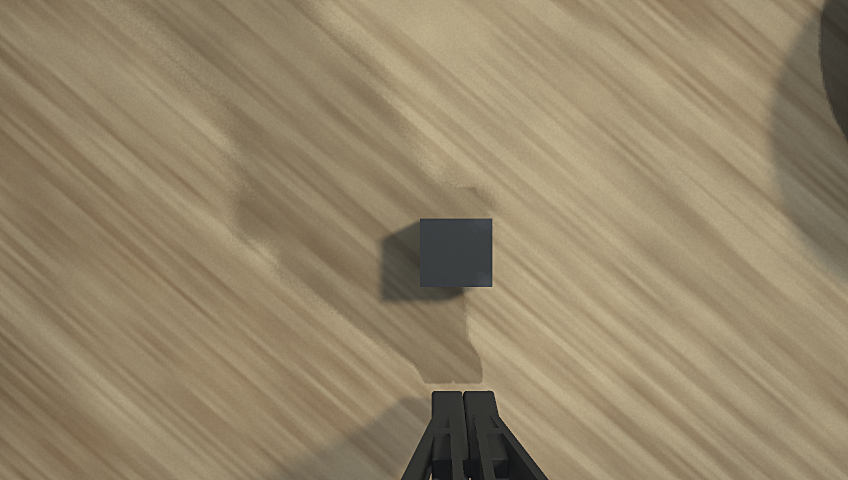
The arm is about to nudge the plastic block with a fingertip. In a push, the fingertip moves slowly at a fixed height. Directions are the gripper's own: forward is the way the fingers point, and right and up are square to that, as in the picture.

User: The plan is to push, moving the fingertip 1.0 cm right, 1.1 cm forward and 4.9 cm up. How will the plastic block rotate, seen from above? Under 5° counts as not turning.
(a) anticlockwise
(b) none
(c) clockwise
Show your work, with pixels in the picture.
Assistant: The push goes from (462, 401) to (490, 259).
In the picture, it goes mostly up.
The center of mass is at (455, 251).
The push's line passes right of the center of mass.
Pushing up, right of the center of mass, turns it counterclockwise.
Answer: a
